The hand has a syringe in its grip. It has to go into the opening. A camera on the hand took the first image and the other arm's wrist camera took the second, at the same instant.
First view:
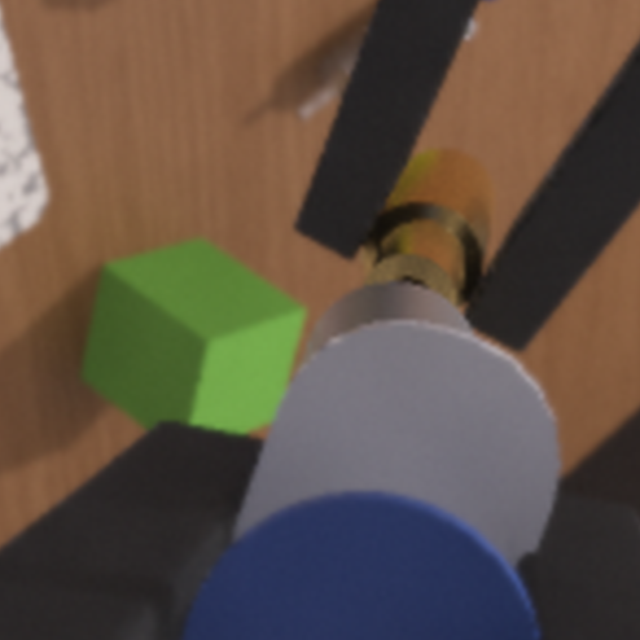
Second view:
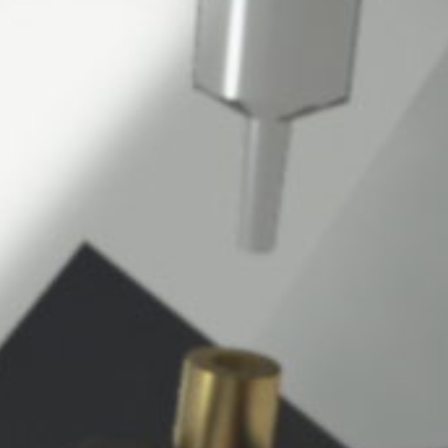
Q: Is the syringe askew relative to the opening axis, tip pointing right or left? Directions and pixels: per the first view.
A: Left
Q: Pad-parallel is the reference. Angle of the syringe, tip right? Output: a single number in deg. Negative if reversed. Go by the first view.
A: -4
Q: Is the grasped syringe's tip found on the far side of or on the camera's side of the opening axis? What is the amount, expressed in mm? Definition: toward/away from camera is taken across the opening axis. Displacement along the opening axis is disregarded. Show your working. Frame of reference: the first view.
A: The first view: tip at (397, 325), opening at (408, 300)
The second view: tip at (254, 248), opening at (234, 362)
Let g be the gap along the axis, d the offset away from the first view's camera, and s the offset to the right in the first view
s ≈ -0.3 mm
In the first view it looks 3.2 mm out along the axis: 0.3 g + 0.96 d = 3.2
In the second view it looks 14.2 mm out along the axis: 0.95 g + 0.3 d - 0.04 s = 14.2
Solving: g = 15.4 mm, d = -1.5 mm
Answer: Camera's side, 1.5 mm
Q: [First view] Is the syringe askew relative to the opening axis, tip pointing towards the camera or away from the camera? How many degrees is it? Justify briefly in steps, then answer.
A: Tip at (397, 325)
50 mm back along its center line: (383, 460)
If it were straight, that would be at (338, 492)
The difference has a component of 43.6 px towards the camera
At about 10.68 px/mm, that's 43.6 / 10.68 = 4.1 mm
Its tail end leans asin(4.1 / 50) = 5° that way, so its tip points away from the camera
Answer: Away, 5 degrees
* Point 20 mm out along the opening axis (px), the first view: (391, 349)
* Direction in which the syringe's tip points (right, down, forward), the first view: [-0.01, -0.10, 1.00]
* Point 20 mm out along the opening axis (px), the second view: (256, 209)
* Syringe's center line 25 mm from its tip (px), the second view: (274, 45)
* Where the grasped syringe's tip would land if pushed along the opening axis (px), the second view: (237, 366)
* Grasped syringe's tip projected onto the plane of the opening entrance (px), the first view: (409, 289)
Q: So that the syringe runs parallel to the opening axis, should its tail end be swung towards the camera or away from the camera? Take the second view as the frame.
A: Away
